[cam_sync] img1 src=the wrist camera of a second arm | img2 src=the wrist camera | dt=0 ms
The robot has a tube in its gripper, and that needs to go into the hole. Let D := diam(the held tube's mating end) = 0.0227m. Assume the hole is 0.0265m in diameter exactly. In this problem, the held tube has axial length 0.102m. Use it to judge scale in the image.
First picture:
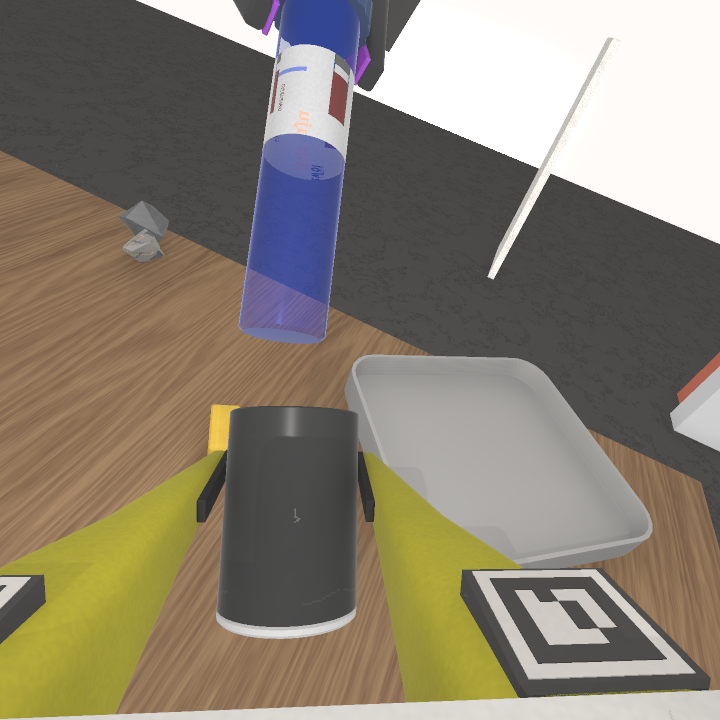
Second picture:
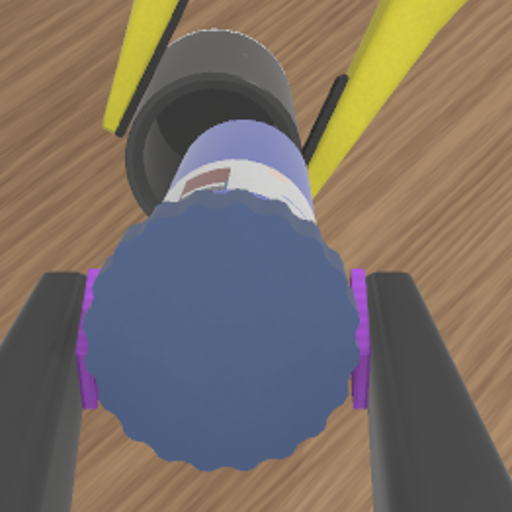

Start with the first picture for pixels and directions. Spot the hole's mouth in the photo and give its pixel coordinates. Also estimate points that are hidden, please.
(295, 412)

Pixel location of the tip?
(282, 336)

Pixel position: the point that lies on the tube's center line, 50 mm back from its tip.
(304, 159)

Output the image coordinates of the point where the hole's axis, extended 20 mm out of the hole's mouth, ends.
(298, 339)

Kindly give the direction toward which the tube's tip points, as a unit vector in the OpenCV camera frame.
[-0.10, 0.99, -0.13]

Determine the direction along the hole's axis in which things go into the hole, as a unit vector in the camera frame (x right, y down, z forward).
[-0.01, 0.98, -0.21]

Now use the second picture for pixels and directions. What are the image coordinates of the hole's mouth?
(214, 161)

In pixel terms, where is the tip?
(243, 185)

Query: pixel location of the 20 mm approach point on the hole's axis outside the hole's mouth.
(212, 191)

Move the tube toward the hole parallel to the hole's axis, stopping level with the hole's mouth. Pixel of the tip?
(242, 156)

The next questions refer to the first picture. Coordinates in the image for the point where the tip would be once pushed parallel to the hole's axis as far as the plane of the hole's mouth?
(278, 411)

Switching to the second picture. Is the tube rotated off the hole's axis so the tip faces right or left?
right

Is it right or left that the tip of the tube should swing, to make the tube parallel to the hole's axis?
left

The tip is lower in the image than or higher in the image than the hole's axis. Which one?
higher

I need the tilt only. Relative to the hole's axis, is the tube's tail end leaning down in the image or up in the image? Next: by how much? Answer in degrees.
up, 7 deg

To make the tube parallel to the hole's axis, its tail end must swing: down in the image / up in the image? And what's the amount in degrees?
down, 7 deg
